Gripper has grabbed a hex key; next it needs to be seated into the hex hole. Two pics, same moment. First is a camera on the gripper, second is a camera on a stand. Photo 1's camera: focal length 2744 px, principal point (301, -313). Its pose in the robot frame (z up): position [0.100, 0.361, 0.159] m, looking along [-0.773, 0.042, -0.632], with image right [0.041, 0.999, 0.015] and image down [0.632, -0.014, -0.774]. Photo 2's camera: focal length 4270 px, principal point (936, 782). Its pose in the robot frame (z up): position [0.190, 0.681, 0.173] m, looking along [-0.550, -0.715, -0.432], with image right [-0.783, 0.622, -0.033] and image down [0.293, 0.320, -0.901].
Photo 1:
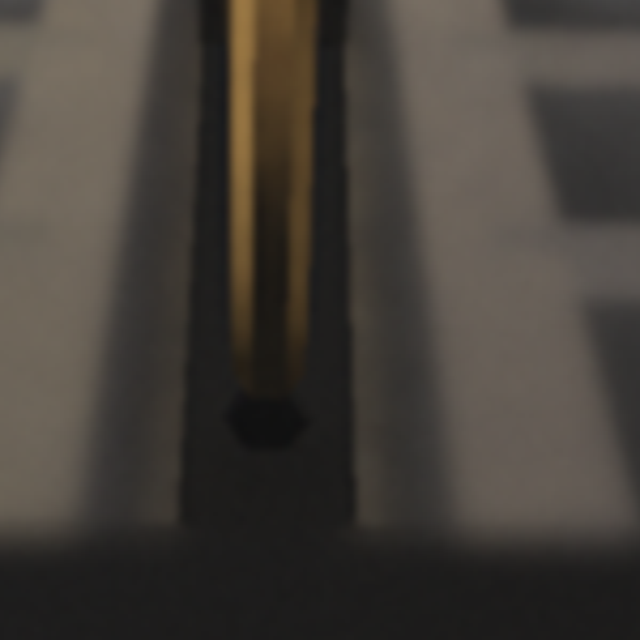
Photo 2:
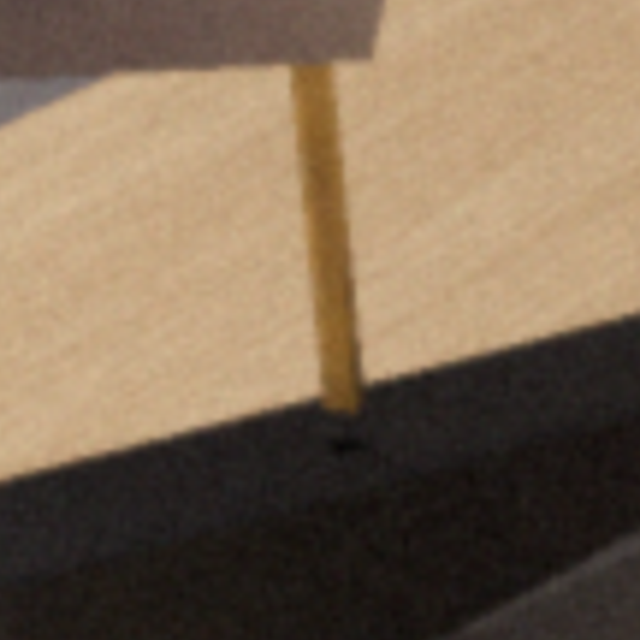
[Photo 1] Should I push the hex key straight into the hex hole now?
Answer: Yes. It's lined up and straight, so slide it straight in.
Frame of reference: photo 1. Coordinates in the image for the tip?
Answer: (269, 374)
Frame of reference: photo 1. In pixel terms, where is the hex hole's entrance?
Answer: (267, 416)
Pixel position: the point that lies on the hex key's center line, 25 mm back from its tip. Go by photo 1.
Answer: (273, 45)
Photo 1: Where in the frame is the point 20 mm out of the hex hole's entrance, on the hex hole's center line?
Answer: (271, 167)
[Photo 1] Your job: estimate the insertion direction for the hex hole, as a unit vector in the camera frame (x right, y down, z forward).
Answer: [-0.02, 0.77, 0.63]
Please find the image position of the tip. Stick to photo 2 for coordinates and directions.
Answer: (344, 405)
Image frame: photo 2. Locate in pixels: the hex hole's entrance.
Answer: (348, 443)
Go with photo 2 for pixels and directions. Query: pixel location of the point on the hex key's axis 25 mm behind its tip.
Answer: (317, 135)
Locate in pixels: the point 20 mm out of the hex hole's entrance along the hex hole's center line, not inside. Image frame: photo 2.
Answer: (327, 230)
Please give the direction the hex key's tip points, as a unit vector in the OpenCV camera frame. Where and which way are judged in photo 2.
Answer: [0.03, 0.90, 0.43]
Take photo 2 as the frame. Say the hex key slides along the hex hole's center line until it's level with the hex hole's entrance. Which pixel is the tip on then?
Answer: (348, 443)
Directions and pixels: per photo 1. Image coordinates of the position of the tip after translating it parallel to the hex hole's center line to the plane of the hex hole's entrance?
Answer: (268, 416)
